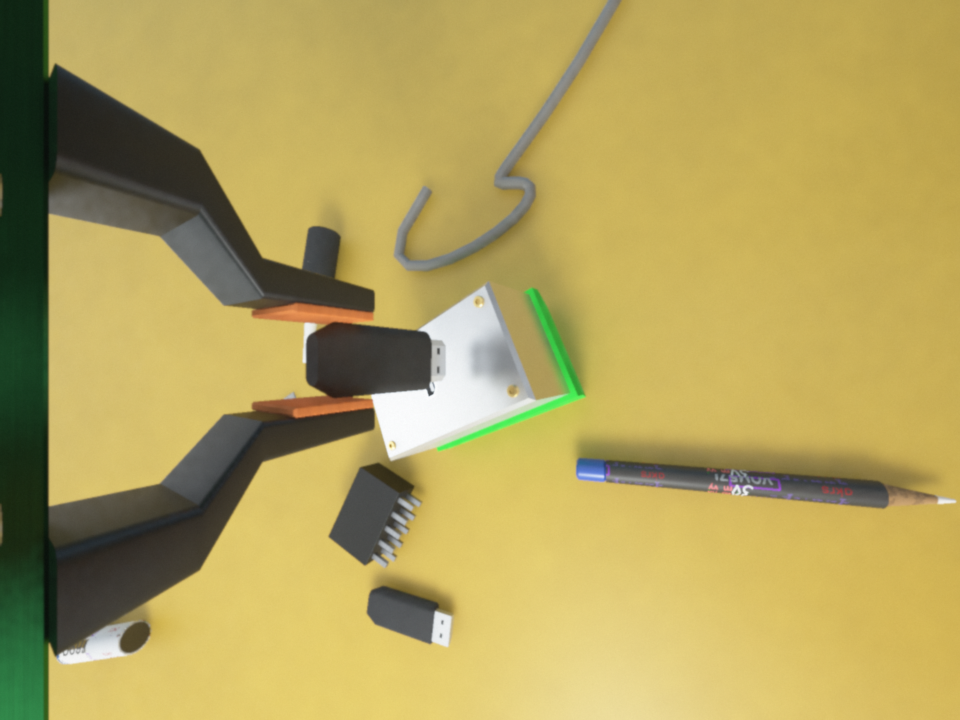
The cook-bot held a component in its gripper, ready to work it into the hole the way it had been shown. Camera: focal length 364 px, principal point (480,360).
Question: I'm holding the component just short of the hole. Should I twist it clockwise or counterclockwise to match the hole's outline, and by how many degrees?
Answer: Counterclockwise, 24 degrees.
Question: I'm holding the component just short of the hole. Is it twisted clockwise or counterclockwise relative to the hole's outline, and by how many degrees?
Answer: Clockwise, 24 degrees.
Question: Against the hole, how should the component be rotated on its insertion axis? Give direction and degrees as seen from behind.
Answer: Anticlockwise 24°
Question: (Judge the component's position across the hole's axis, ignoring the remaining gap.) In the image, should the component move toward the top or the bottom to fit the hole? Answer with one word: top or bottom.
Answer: bottom
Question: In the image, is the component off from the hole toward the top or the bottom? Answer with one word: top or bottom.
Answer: top
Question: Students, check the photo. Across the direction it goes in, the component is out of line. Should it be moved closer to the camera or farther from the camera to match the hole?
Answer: Farther
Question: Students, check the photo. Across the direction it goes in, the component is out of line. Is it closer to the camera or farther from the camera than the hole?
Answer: Closer
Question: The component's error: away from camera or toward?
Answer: Toward the camera.
